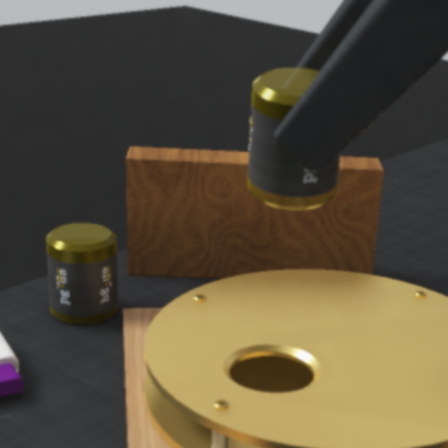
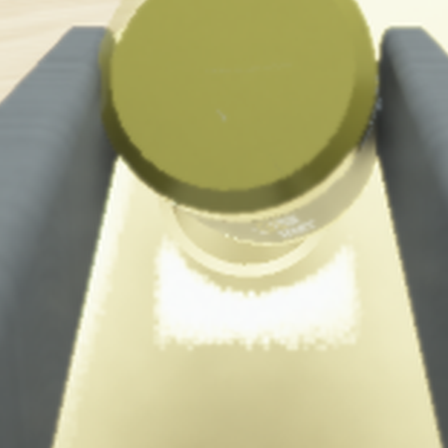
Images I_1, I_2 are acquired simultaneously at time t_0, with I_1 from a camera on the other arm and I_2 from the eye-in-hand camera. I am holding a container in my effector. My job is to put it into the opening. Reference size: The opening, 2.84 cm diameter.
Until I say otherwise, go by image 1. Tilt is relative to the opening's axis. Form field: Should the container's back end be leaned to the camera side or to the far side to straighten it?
The back end should be leaned 7° to the far side.

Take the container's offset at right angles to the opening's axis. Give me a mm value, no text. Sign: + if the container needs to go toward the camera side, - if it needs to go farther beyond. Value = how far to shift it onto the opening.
3

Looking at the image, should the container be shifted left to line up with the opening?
Yes
